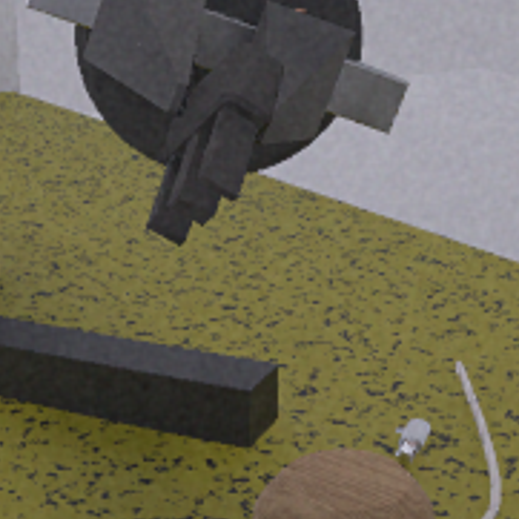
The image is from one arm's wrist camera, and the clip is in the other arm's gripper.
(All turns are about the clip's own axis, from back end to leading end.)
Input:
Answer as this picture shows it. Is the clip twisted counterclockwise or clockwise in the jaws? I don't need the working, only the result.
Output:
clockwise

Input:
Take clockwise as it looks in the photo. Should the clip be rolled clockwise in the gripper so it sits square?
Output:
no
